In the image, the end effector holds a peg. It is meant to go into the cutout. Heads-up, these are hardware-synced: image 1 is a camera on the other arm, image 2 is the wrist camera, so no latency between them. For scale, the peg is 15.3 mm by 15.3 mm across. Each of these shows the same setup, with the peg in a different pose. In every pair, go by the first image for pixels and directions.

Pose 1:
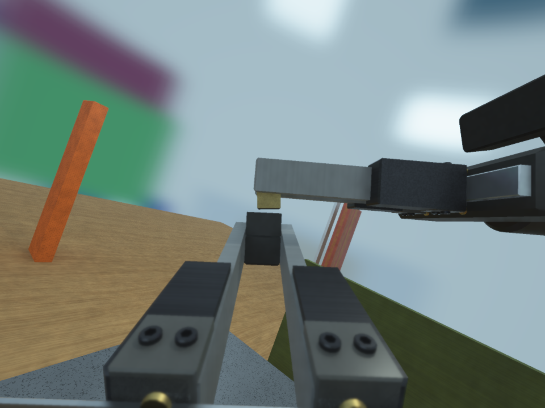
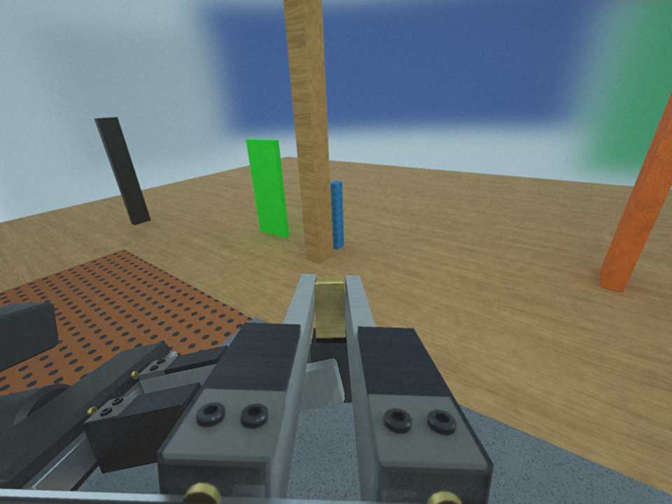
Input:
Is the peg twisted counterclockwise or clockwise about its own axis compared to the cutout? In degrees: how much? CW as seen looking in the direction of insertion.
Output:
0°
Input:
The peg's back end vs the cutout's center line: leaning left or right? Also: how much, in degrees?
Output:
Left, 3°
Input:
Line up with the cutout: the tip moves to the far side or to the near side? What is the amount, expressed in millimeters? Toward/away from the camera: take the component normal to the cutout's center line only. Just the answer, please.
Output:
Far side, 1 mm
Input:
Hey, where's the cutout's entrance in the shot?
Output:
[264, 212]

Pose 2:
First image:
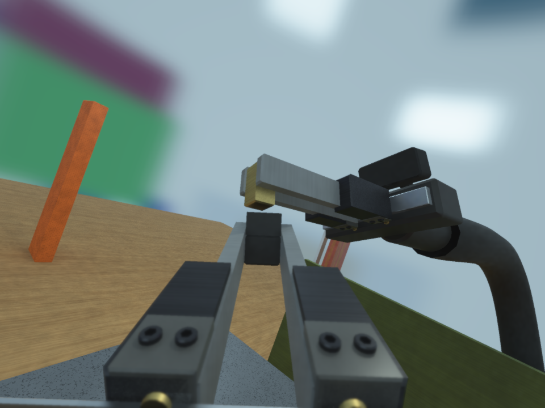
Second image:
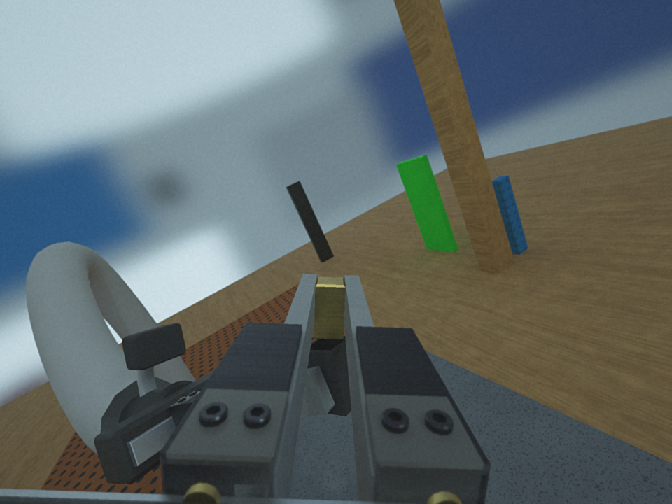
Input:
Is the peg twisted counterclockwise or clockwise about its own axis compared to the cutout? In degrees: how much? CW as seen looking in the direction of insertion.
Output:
Counterclockwise, 31°
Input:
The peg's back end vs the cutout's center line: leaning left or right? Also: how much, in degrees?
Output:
Right, 1°
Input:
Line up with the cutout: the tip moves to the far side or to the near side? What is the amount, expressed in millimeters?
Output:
0 mm
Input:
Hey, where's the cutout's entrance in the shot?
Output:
[264, 212]

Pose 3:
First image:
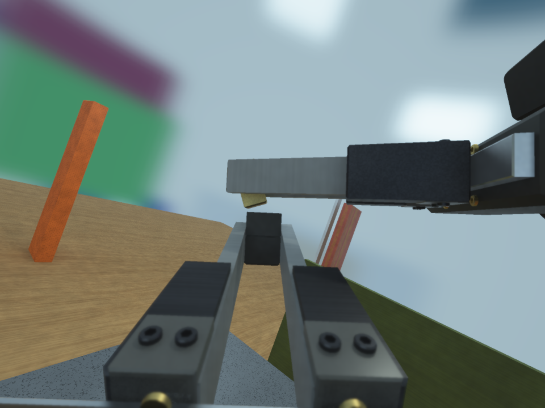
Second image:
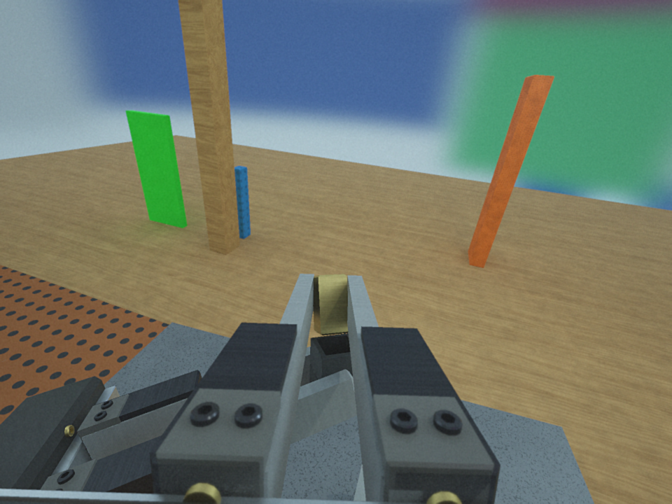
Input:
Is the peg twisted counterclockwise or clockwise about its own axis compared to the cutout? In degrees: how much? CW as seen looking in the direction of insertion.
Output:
Clockwise, 2°
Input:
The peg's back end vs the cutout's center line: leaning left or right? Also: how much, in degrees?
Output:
Left, 18°
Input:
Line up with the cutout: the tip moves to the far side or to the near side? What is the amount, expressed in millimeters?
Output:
Far side, 1 mm
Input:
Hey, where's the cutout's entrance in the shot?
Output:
[264, 212]

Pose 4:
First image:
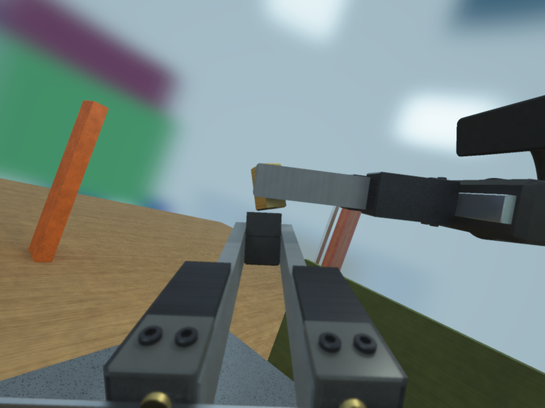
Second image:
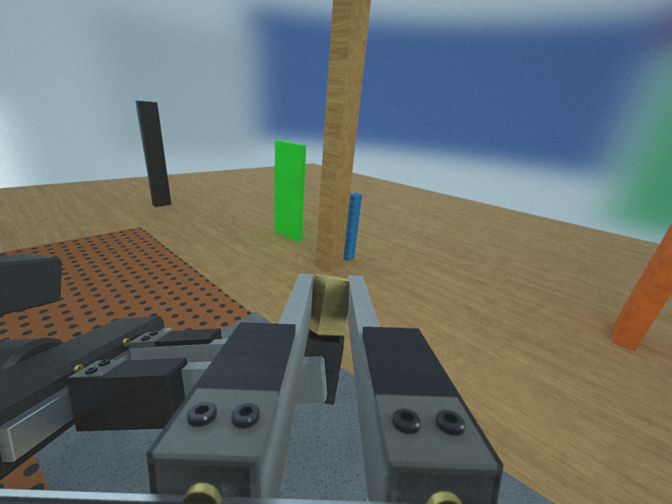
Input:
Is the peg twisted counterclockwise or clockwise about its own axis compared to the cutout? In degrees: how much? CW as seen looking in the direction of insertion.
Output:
Counterclockwise, 29°
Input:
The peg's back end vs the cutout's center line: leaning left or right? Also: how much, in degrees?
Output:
Left, 10°
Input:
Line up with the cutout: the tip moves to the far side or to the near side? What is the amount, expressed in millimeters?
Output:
0 mm
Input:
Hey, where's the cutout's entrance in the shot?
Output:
[264, 212]

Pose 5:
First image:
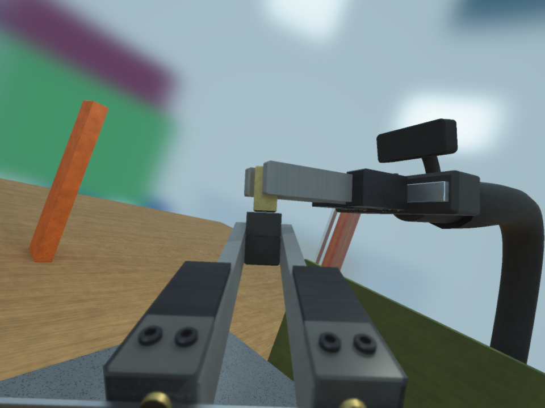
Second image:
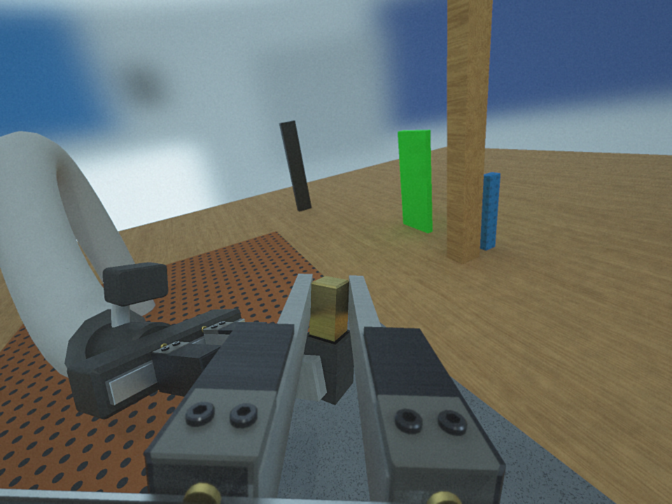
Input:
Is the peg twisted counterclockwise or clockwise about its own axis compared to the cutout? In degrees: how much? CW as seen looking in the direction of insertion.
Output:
0°
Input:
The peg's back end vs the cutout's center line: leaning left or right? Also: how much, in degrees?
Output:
0°
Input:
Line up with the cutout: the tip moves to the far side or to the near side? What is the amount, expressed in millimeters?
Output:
0 mm
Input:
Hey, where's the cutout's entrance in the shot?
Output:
[264, 212]

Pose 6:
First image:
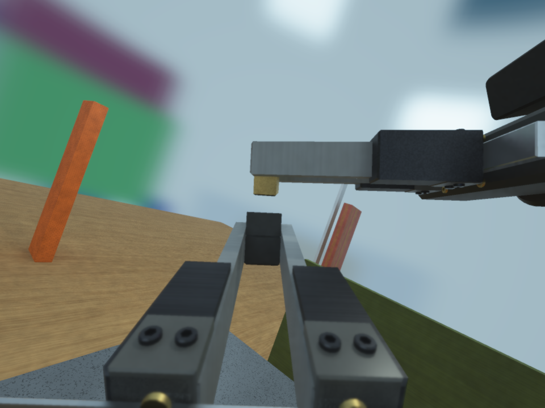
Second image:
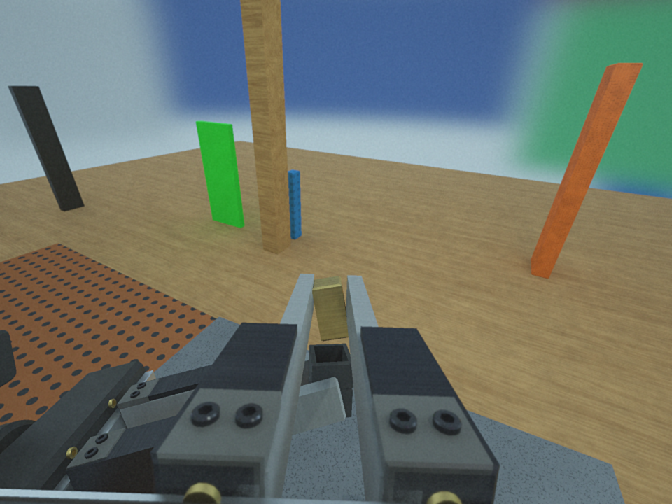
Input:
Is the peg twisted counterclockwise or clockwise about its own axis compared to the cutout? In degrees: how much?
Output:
Clockwise, 9°
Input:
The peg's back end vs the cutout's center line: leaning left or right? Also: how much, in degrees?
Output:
0°
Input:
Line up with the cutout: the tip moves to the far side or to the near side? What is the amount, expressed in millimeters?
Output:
Near side, 2 mm
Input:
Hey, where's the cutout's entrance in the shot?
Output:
[264, 212]
